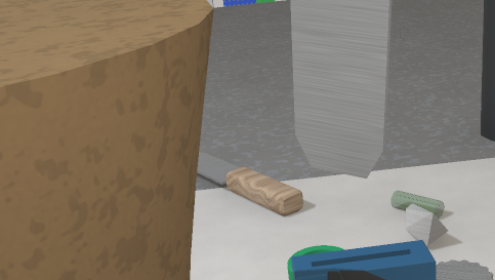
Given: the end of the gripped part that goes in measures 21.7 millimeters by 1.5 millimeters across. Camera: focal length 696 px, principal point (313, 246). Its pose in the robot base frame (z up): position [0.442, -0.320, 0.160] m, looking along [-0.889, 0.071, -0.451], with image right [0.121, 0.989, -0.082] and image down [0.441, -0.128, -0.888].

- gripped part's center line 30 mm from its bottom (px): (339, 45)
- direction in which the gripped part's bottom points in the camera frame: [0.02, 0.82, 0.57]
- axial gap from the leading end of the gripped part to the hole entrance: 14.6 mm
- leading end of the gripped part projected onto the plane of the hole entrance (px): (343, 228)

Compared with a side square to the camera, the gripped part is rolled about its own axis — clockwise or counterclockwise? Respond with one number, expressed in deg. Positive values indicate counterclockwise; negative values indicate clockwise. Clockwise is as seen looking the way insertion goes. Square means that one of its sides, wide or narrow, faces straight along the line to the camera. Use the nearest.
-24

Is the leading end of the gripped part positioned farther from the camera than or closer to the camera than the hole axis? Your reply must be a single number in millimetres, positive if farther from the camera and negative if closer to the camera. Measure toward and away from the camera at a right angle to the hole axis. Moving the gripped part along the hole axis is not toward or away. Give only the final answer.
15.8

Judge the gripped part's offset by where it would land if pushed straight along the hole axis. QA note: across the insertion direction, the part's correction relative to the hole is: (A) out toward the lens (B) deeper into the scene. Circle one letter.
A

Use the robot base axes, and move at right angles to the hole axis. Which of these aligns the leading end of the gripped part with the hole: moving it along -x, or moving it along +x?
+x

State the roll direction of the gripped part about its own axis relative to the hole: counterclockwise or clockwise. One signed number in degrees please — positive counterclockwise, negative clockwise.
-33

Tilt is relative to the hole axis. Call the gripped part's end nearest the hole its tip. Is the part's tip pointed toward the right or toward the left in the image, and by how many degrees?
Toward the left, 4°

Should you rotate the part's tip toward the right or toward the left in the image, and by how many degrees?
Toward the right, 4°

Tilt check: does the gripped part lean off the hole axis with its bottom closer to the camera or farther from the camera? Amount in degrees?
farther, 8°

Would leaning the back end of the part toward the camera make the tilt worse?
Yes

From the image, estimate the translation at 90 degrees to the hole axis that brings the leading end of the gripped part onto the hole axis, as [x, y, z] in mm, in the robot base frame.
[16.2, 1.6, 0.0]

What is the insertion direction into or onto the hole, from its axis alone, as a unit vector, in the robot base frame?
[0.00, 0.00, -1.00]
